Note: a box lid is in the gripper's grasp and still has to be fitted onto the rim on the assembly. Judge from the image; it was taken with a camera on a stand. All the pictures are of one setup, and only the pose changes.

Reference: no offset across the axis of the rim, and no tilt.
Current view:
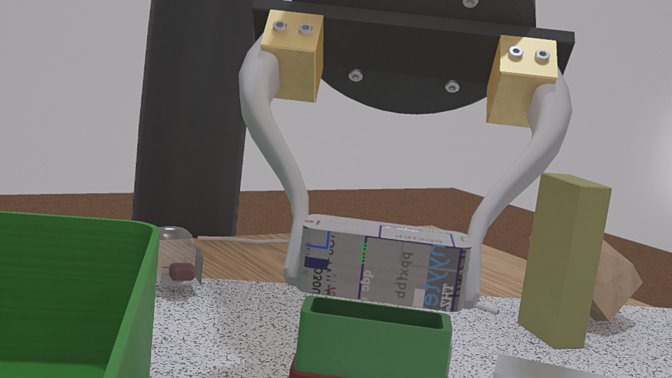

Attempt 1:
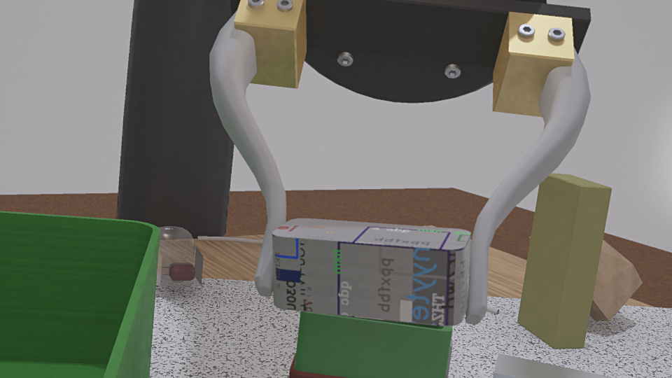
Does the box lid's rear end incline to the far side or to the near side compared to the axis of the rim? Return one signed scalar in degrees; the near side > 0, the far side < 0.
+2
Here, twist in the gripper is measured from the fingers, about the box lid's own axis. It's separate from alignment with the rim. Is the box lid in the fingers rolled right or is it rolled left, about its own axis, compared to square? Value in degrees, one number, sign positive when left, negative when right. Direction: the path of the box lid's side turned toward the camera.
+11
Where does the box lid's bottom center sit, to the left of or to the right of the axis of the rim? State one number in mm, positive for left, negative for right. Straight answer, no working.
+1.7
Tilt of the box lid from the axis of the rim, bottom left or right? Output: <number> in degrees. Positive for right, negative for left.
+6
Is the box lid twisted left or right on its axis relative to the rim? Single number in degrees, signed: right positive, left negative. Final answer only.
-11

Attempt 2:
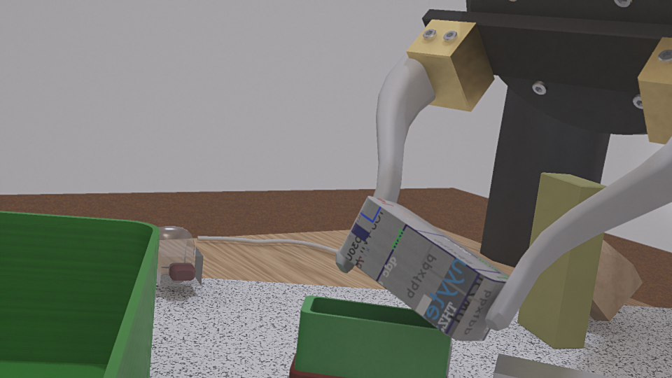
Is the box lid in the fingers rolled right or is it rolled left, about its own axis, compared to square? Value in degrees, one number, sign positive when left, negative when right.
-2
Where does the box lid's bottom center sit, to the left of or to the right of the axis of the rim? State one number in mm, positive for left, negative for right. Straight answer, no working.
-7.6
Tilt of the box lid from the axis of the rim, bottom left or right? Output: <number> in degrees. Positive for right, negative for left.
-20
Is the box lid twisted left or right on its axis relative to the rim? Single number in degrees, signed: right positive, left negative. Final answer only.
-38
